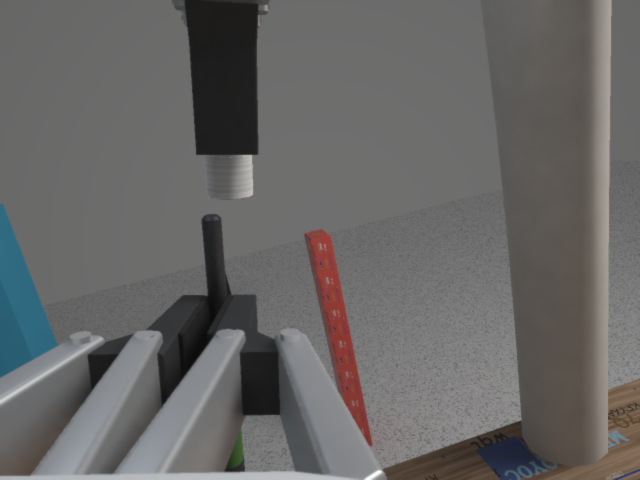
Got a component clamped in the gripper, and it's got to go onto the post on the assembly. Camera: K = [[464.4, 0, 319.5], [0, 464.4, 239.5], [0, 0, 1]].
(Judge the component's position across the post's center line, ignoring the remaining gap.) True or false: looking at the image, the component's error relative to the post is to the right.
True
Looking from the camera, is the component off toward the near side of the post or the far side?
Far side
